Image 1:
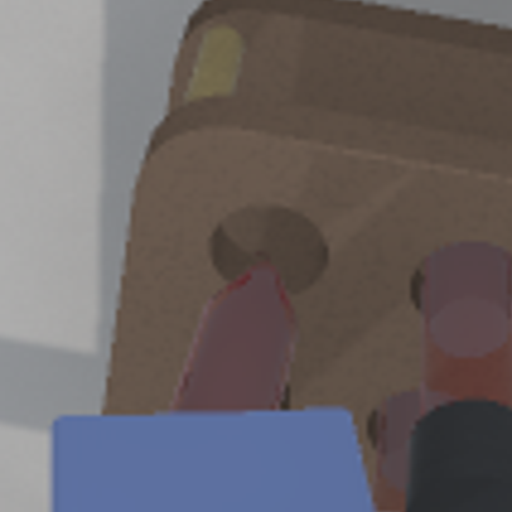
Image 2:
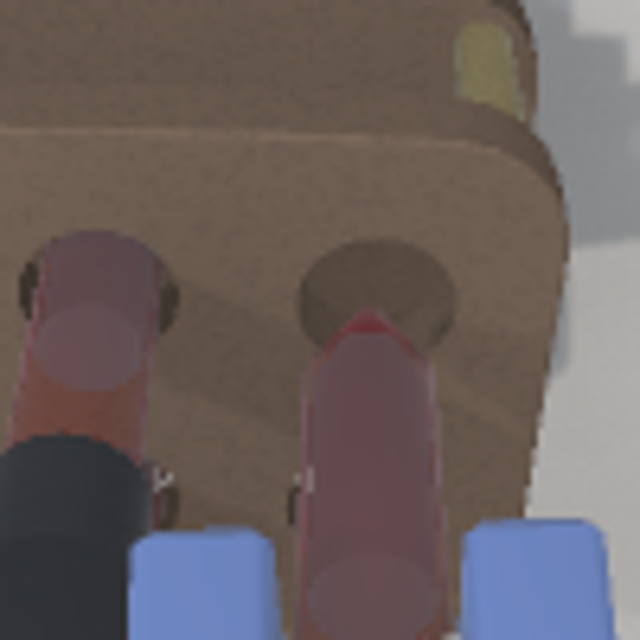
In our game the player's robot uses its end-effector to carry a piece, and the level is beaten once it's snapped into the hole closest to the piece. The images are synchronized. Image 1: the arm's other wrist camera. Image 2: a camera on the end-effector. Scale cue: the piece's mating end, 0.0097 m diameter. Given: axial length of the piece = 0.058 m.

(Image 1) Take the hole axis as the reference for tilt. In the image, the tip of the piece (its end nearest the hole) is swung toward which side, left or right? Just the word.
right
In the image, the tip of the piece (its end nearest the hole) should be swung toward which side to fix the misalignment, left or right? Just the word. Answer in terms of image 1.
left
